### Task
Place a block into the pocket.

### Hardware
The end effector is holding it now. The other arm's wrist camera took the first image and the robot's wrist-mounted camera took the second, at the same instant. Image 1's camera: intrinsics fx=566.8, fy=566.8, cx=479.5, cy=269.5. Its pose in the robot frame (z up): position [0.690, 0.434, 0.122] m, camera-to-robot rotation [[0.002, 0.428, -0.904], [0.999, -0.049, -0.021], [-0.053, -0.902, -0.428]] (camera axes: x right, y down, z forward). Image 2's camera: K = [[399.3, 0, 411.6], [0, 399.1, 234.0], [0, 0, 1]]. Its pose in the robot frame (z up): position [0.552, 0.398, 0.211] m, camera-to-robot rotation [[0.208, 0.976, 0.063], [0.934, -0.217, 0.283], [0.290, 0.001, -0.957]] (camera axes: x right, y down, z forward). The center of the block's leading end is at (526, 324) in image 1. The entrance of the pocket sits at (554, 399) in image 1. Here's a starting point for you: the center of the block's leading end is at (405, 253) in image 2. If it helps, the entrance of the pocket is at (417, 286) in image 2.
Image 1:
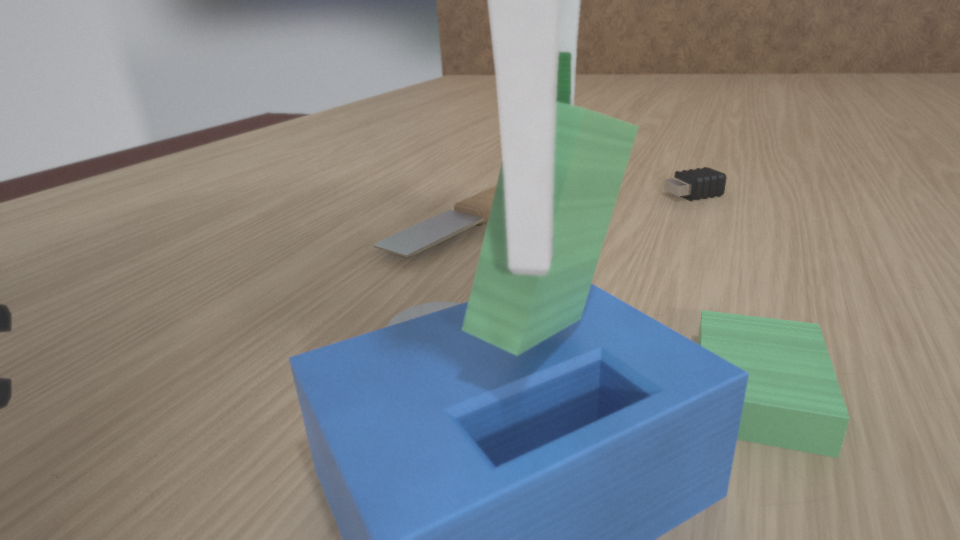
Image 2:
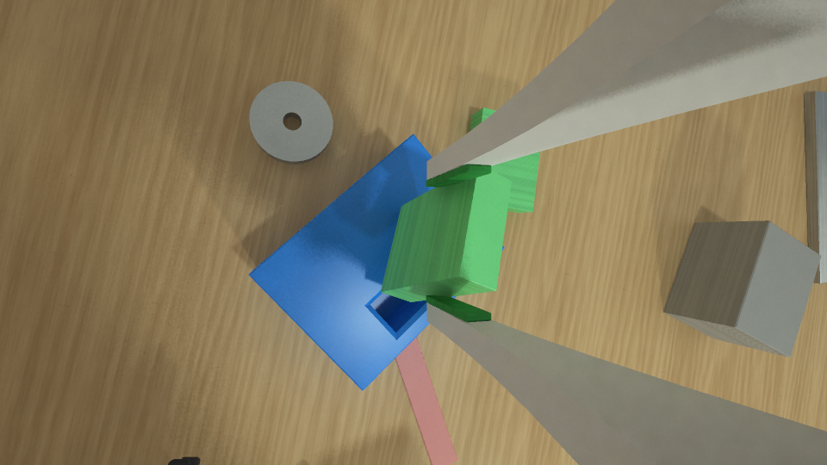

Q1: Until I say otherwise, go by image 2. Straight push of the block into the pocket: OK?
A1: No. Swing the block's back end 15.7 deg down in the image and 9.8 deg towards the camera, pivoting on its leading end. Turn it 28.9 deg clockwise, as seen from its back end. Shift the block 12.5 mm down in the image and 12.7 mm away from the camera. Then slide it straight in.
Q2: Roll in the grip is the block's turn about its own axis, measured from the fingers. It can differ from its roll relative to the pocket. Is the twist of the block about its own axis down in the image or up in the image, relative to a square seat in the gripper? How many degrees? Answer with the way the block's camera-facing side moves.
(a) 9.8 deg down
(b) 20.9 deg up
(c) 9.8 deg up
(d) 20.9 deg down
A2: b
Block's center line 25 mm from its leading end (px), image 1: (553, 227)
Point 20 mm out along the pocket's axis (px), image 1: (554, 323)
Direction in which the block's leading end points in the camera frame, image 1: [-0.23, 0.93, 0.27]
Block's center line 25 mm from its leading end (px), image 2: (439, 241)
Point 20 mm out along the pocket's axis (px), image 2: (433, 293)
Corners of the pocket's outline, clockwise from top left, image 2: (370, 305), (438, 241), (461, 269), (397, 333)
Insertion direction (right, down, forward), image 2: [-0.29, 0.00, 0.96]
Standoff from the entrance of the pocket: 9.7 mm
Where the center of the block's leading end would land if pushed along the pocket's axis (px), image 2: (399, 252)
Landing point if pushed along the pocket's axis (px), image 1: (527, 357)
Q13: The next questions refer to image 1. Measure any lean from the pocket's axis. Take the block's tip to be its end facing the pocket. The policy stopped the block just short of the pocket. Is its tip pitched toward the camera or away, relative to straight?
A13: Its tip is pitched toward the camera.
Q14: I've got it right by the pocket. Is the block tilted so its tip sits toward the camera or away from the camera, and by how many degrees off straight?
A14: Tip toward the camera, 10.6°
